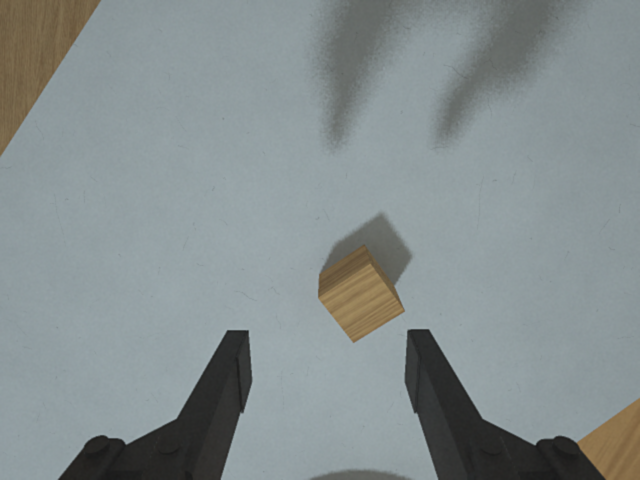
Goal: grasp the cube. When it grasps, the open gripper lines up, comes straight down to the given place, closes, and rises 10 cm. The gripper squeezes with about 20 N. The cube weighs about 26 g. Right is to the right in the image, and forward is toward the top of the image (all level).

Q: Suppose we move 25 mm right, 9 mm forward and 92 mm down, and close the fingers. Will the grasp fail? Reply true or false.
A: true

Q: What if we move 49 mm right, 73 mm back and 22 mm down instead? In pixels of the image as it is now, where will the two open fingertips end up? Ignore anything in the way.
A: (377, 469) and (495, 469)

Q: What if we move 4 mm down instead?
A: (253, 349) and (403, 348)

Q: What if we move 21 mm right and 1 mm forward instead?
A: (314, 353) and (470, 352)
